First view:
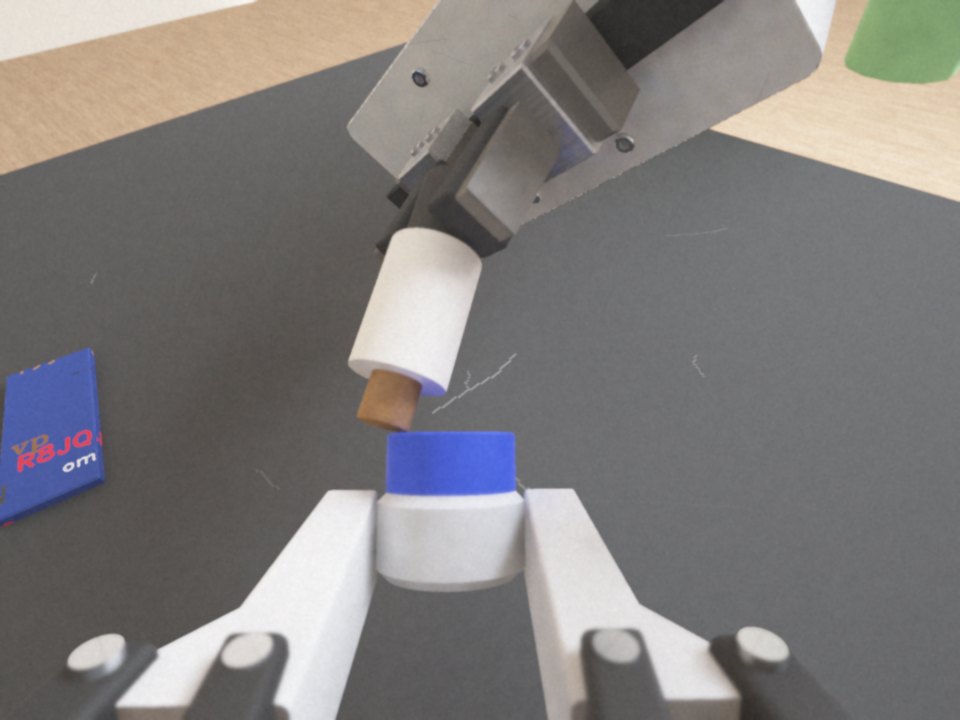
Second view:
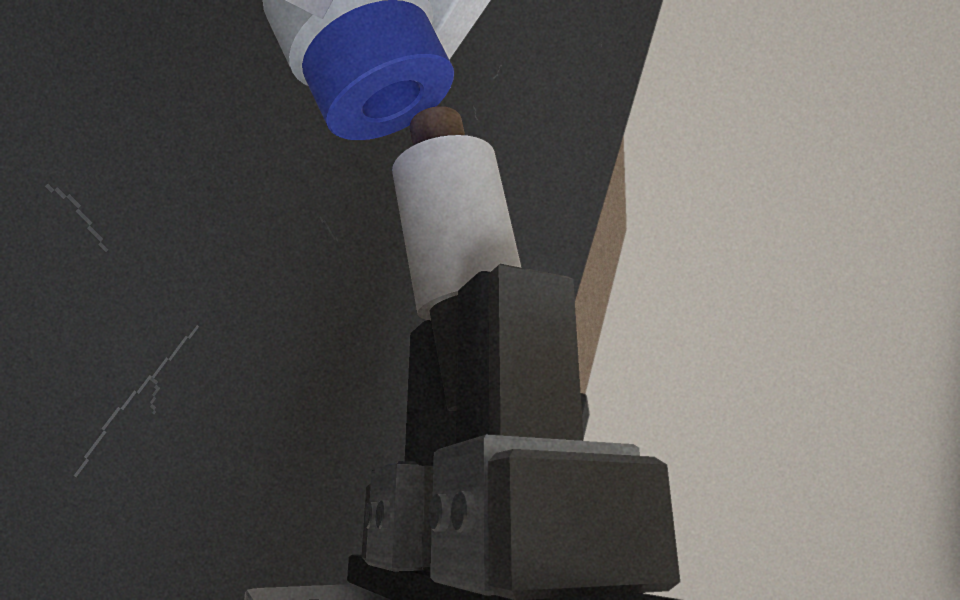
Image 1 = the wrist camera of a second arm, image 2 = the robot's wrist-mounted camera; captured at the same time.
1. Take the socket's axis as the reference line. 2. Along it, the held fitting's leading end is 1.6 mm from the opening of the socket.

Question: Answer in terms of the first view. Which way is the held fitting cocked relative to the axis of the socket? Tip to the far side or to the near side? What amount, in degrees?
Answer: near side, 7°
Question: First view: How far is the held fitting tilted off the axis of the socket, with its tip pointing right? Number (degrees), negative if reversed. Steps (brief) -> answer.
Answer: Tip at [382, 425]
30 mm back along its center line: [426, 287]
If it were straight, that would be at [386, 275]
The difference has a component of 39.9 px right
At about 4.93 px/mm, that's 39.9 / 4.93 = 8.1 mm
Its rear end leans asin(8.1 / 30) = 16° that way, so its tip points left
So: -16
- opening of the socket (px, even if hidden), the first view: [451, 433]
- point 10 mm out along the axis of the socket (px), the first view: [451, 381]
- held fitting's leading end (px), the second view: [435, 121]
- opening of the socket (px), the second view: [392, 102]
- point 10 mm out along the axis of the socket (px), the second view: [417, 151]
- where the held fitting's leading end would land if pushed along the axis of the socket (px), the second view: [431, 114]
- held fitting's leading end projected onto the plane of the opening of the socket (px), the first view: [382, 433]
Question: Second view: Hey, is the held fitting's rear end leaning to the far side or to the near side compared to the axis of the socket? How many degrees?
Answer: near side, 11°
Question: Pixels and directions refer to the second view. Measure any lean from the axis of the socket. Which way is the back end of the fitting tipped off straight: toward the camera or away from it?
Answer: The back end is tipped toward the camera.
